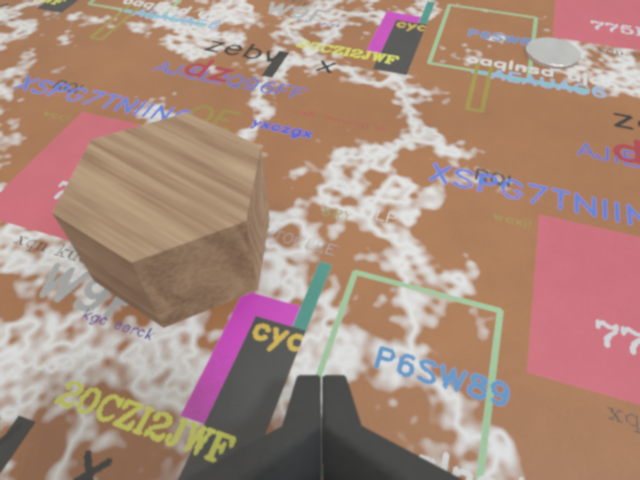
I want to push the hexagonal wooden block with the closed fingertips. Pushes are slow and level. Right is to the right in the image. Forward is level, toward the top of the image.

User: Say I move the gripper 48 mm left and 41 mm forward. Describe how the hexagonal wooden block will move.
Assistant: It slides, and turns clockwise by about 25° (seen from above).

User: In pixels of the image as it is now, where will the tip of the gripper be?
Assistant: [145, 269]

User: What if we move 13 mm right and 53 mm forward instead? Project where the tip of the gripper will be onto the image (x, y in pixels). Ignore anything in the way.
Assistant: [366, 235]
